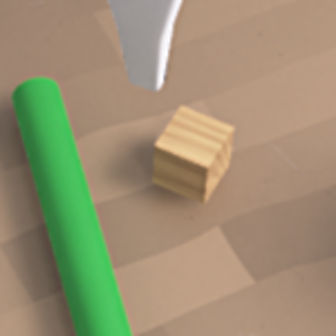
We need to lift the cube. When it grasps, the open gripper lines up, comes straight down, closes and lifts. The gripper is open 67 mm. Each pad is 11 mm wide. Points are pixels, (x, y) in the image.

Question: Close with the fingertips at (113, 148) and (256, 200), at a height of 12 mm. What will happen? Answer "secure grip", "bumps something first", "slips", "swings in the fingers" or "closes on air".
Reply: secure grip
